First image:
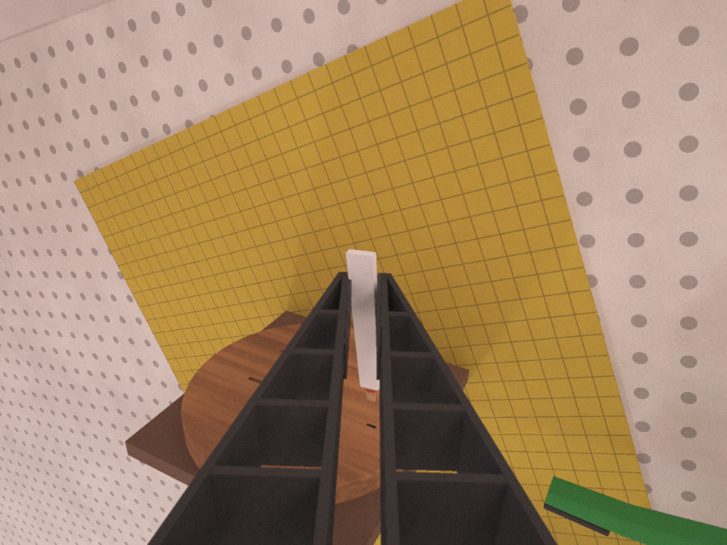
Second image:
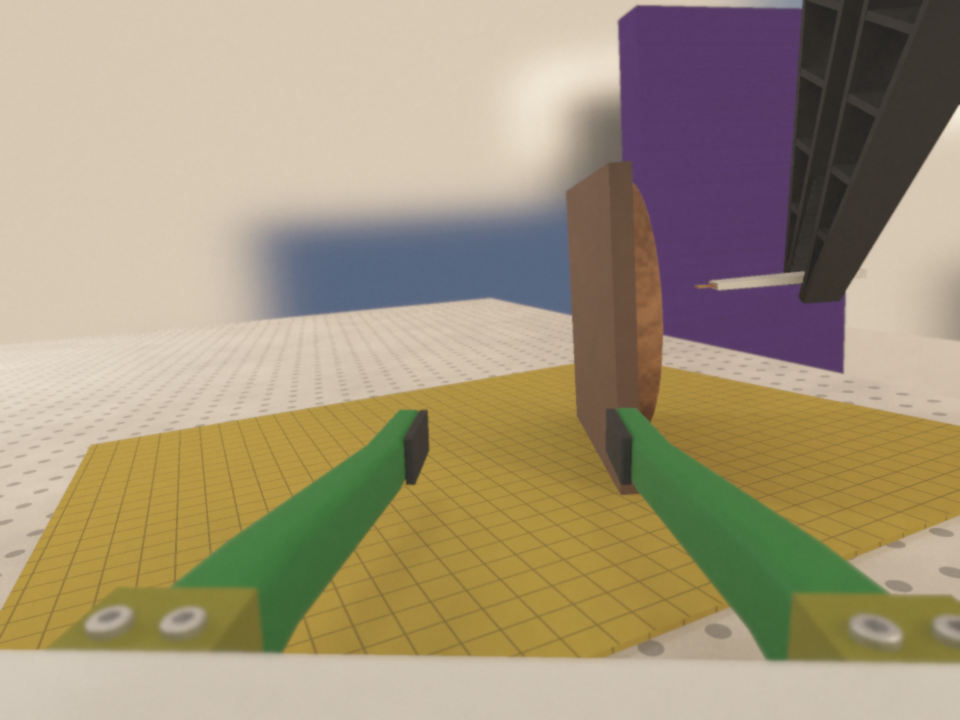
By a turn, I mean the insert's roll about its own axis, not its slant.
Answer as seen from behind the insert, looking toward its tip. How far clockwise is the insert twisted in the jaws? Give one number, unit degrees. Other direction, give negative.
+23
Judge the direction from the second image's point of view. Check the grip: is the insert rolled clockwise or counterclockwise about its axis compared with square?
Counterclockwise
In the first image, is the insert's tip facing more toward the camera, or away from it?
Away
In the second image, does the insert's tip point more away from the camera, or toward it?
Toward
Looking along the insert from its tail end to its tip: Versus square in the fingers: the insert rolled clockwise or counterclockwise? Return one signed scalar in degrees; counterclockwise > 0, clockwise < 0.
-23
